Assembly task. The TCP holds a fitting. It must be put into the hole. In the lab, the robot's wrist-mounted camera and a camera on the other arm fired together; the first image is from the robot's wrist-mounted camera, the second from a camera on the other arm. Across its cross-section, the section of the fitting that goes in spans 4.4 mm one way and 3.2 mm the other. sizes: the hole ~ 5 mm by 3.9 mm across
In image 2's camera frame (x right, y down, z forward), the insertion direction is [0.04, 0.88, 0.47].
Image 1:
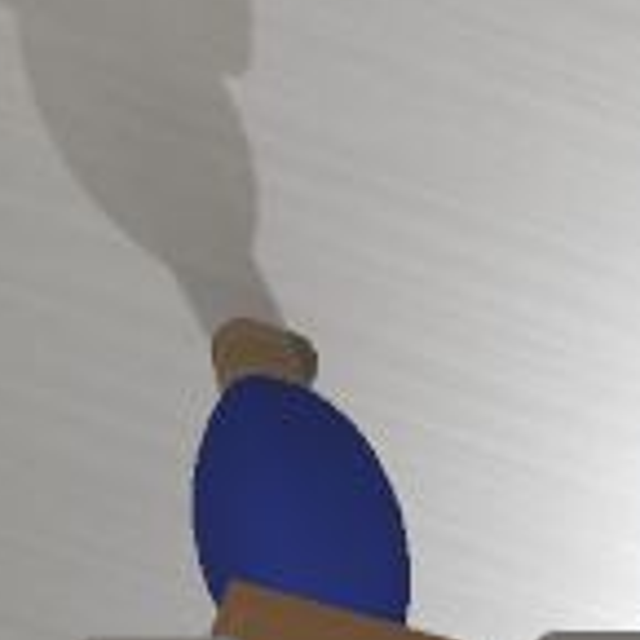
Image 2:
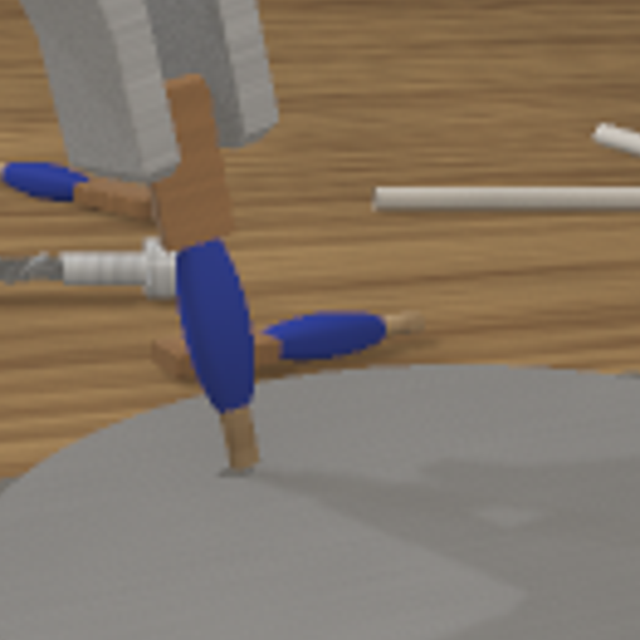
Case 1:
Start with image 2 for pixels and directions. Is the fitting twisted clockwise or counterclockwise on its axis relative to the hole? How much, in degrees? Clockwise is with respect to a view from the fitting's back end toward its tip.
0°
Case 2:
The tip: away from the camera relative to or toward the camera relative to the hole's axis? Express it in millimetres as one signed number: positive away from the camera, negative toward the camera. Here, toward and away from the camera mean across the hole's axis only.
-0.4
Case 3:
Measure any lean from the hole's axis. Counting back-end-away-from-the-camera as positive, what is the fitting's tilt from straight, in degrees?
-3 degrees
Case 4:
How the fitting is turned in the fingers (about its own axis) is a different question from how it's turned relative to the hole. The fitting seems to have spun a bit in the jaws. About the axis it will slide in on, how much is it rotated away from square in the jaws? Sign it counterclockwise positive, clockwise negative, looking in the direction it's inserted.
-18°
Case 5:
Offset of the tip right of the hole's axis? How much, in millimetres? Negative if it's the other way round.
1.5
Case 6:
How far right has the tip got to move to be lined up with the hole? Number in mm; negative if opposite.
-1.5
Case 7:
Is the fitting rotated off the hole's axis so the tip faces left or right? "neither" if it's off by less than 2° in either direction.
right
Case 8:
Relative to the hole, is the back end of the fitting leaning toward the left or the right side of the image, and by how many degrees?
Toward the left side, 8 degrees
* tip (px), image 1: (252,348)
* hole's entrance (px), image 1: (271,361)
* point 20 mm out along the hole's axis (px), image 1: (253,512)
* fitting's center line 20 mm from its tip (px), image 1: (295,517)
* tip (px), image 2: (245,463)
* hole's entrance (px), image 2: (235,472)
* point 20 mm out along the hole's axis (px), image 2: (227,333)
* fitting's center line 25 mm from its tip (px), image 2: (209,293)
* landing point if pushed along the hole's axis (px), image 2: (245,473)
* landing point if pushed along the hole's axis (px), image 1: (253,339)
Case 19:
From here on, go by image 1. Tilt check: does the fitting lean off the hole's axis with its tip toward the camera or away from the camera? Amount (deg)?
toward, 2°
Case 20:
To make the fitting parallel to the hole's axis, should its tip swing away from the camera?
yes
